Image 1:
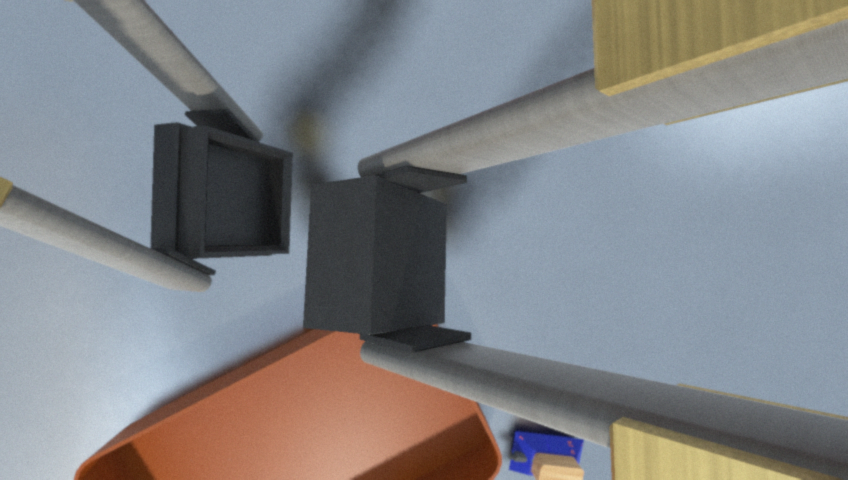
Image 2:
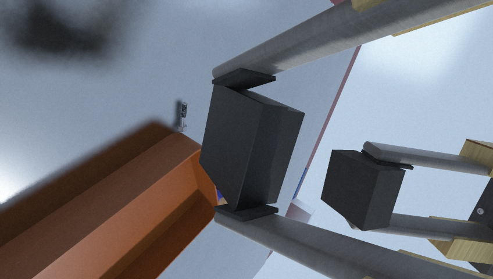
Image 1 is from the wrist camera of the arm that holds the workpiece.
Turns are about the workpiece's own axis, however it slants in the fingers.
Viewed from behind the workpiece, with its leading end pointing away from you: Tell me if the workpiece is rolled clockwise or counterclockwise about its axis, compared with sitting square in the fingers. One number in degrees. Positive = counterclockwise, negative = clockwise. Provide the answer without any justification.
-5
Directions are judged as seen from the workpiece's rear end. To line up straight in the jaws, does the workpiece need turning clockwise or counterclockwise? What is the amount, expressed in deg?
5° counterclockwise
